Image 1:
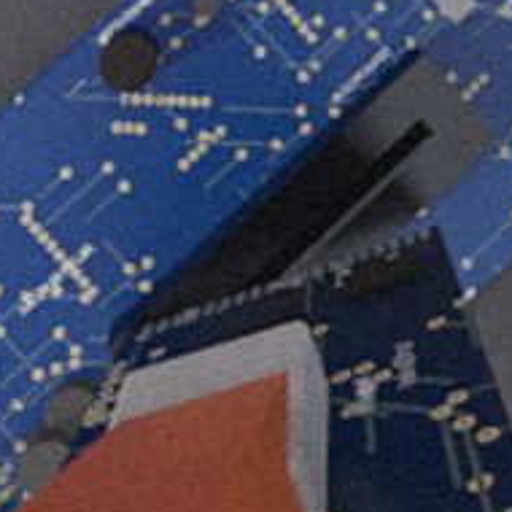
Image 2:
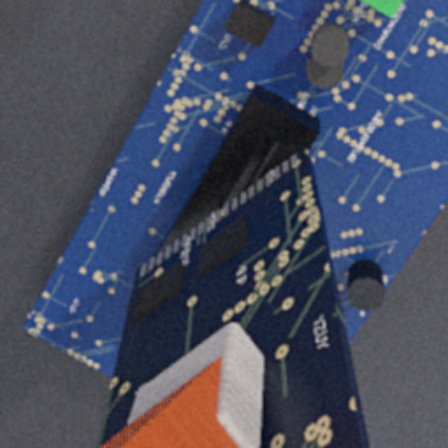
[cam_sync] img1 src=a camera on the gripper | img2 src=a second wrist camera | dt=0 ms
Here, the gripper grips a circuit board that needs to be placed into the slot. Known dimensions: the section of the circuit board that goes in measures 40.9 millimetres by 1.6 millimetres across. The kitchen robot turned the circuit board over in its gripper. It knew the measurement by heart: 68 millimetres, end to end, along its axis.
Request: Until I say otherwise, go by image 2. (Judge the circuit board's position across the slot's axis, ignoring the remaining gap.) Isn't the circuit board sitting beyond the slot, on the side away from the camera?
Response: No
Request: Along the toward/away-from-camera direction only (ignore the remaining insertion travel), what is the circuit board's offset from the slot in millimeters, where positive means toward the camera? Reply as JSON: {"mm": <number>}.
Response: {"mm": 5.1}
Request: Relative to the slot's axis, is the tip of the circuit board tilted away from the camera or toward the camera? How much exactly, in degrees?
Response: 0 deg
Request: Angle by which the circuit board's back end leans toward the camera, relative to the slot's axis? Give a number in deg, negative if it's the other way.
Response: 0
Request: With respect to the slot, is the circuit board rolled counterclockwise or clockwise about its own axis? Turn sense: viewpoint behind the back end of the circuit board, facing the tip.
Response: clockwise
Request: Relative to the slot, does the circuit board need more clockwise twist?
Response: No.
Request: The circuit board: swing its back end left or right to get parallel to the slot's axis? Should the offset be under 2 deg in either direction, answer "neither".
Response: left
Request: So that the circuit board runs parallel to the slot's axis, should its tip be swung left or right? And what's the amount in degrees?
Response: right, 8 deg
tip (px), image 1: (285, 284)
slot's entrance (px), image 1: (307, 240)
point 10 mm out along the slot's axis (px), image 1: (315, 272)
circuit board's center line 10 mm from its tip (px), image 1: (282, 312)
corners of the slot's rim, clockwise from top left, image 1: (176, 350), (421, 122), (432, 135), (189, 364)
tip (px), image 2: (222, 210)
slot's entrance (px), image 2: (218, 225)
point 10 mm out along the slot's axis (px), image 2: (209, 255)
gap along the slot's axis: 2.8 mm
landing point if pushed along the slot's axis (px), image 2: (225, 203)
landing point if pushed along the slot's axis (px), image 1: (284, 274)
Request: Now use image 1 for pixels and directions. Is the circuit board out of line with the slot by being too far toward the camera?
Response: No
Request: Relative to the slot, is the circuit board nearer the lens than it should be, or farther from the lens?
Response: Farther
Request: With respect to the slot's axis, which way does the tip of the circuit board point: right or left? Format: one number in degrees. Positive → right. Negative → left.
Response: +5
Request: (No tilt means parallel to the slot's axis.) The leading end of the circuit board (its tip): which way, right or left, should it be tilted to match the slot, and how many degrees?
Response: Left, 5°
